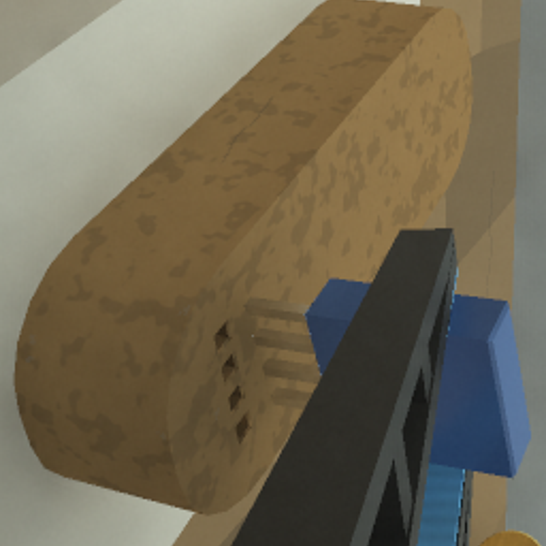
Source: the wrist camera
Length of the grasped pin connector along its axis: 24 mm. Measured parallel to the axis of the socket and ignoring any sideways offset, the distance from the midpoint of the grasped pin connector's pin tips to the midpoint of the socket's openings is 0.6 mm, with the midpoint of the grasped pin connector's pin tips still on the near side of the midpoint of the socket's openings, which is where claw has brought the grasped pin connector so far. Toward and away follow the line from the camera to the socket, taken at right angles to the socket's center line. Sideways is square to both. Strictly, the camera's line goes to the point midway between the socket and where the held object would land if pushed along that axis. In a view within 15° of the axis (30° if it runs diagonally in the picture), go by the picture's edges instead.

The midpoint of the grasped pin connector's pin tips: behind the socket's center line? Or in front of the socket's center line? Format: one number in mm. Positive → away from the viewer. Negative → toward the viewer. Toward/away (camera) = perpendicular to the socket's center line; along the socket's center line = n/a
2

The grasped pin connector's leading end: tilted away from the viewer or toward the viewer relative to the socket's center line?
Away

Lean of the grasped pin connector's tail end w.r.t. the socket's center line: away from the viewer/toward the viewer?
Toward
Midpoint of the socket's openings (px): (233, 383)
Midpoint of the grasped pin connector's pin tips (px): (262, 351)
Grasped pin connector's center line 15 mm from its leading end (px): (415, 375)
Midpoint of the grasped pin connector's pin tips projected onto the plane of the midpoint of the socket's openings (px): (256, 350)
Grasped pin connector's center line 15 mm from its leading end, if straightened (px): (417, 385)
